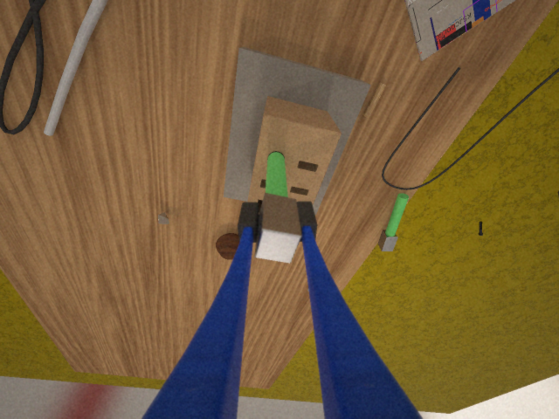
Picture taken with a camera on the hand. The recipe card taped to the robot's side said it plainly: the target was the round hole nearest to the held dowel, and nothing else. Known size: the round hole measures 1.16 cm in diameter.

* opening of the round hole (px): (276, 159)
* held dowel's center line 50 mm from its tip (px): (276, 200)
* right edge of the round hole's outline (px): (284, 159)
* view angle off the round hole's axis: 24°
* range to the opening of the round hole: 15.6 cm
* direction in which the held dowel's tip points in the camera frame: [-0.02, -0.57, 0.82]
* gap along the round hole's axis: 0.001 m
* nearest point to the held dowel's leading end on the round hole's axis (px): (276, 160)
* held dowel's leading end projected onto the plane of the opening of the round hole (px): (276, 159)
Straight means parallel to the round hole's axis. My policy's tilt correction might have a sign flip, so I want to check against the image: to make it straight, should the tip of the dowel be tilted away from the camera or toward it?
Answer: The tip should be tilted toward the camera.
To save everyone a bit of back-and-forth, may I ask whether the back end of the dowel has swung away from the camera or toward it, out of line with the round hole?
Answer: Toward
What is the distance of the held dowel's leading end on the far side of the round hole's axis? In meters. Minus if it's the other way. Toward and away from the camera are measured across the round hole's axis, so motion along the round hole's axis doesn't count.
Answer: 0.000
